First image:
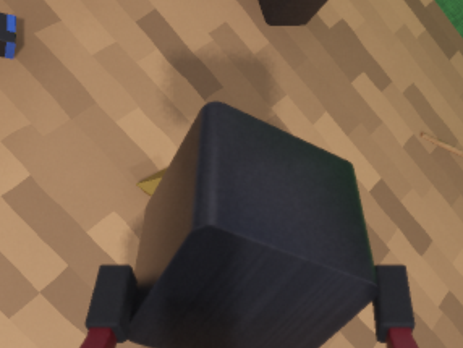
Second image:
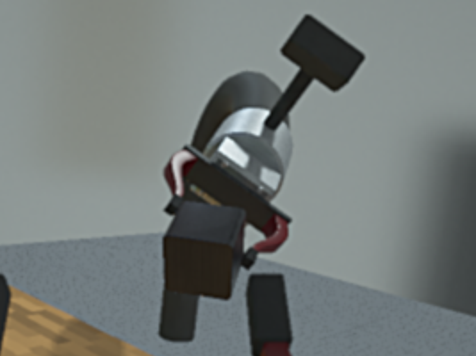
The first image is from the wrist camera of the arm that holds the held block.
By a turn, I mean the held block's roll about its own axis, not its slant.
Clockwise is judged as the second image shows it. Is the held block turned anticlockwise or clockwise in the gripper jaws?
Anticlockwise

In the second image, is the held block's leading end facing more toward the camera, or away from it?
Toward

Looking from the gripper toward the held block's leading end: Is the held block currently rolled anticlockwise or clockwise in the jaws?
Clockwise
